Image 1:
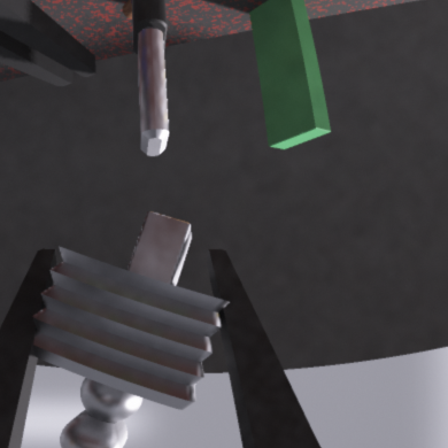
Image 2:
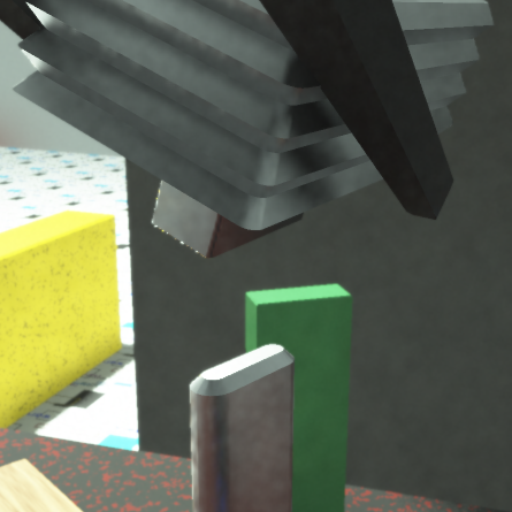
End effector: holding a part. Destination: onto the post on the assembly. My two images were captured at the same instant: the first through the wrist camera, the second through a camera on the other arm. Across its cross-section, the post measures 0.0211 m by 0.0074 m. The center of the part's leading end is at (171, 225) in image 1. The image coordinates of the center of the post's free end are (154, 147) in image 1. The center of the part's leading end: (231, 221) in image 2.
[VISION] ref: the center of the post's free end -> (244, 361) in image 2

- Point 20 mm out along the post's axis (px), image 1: (156, 217)
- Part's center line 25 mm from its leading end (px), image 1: (141, 311)
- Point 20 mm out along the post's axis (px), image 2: (244, 241)
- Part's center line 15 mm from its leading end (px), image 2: (256, 135)
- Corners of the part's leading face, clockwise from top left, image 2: (148, 223), (250, 189), (303, 220), (209, 260)
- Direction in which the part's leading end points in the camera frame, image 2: [-0.33, 0.83, 0.45]
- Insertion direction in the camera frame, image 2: [-0.04, 0.96, 0.28]
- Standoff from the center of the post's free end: 22.3 mm
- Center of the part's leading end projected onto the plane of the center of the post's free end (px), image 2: (232, 352)
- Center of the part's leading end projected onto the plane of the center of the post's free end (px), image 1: (167, 148)
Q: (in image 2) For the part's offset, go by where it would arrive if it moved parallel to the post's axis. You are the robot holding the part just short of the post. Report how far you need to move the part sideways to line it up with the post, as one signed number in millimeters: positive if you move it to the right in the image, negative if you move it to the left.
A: +1.9 mm
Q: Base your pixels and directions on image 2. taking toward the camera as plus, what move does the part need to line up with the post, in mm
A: +3.7 mm
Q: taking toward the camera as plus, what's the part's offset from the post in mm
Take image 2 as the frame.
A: -3.7 mm
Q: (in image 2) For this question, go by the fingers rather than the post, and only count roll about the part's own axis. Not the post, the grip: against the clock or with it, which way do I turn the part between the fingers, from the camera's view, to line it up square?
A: with
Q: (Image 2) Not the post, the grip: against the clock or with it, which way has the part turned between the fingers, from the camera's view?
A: against
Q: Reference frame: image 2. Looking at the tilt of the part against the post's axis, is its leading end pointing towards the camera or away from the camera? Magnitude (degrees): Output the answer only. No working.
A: 15° away
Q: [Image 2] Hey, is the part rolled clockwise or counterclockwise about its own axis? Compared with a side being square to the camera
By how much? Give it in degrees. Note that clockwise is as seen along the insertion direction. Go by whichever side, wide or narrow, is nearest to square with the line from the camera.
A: 31° clockwise
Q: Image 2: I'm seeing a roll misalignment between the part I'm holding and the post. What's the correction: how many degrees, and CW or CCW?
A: 8° CW
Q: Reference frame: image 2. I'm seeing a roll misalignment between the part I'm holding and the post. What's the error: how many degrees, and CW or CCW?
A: 8° CCW
